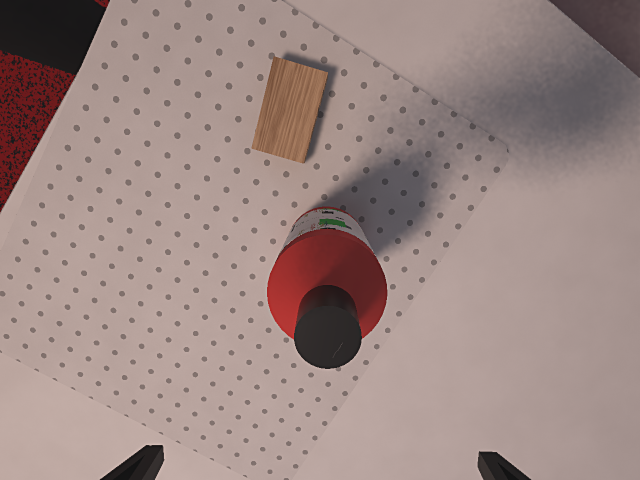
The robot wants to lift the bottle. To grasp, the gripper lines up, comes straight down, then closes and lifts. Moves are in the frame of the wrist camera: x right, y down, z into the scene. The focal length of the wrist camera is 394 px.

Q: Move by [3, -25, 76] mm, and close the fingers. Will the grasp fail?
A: No.
